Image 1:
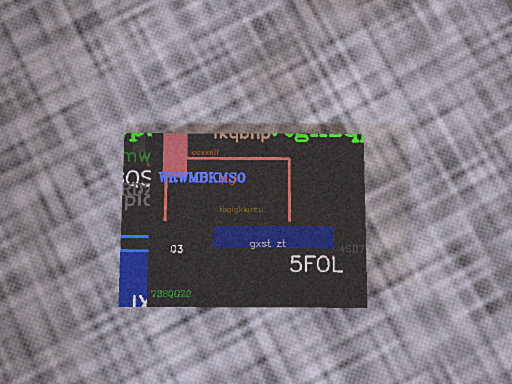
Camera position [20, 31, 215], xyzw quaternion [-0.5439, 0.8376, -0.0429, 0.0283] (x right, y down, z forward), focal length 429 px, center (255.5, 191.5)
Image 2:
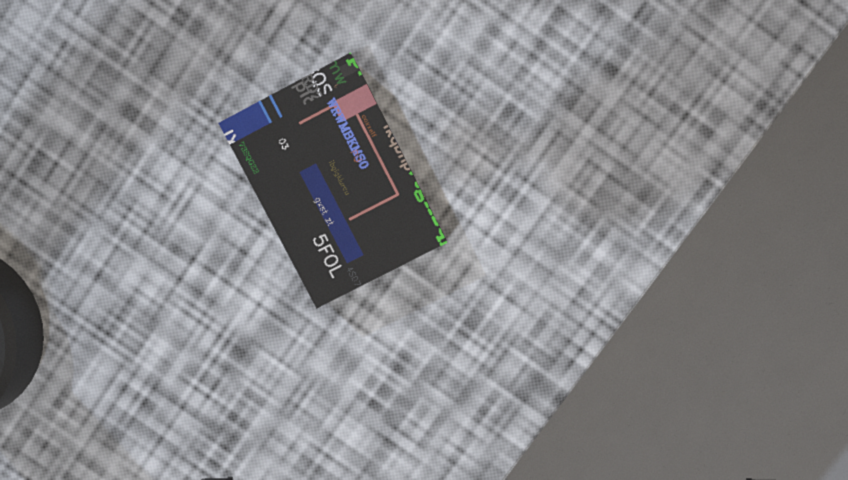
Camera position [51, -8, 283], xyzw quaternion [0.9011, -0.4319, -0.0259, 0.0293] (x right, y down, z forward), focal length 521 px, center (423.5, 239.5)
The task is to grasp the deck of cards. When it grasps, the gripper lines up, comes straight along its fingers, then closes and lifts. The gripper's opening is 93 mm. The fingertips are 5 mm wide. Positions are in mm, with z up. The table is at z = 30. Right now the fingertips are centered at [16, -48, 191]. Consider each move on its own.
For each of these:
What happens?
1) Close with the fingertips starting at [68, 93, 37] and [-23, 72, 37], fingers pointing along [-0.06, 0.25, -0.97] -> It slips out as the fingers close.
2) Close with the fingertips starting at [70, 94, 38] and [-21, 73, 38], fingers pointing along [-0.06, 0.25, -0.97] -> It slips out as the fingers close.
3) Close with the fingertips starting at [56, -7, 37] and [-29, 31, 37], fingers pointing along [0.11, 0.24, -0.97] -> It's held firmly, and lifts cleanly.
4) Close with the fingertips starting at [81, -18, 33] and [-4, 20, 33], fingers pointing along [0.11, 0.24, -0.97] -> A finger hits the deck of cards on the way in.
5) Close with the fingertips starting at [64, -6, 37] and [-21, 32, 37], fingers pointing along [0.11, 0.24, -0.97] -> It's held firmly, and lifts cleanly.
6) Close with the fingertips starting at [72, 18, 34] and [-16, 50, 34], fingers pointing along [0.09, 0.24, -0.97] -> It's held firmly, and lifts cleanly.
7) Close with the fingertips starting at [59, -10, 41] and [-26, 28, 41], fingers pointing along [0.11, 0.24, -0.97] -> It's held firmly, and lifts cleanly.
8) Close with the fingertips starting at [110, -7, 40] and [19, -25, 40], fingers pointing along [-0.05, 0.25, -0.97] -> A finger catches its edge, and pushes it aside.
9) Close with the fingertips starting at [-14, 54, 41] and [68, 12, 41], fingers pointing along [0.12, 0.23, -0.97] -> It's held firmly, and lifts cleanly.
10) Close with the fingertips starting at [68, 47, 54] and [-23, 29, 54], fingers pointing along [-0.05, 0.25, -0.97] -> The fingers miss it, and close on air.
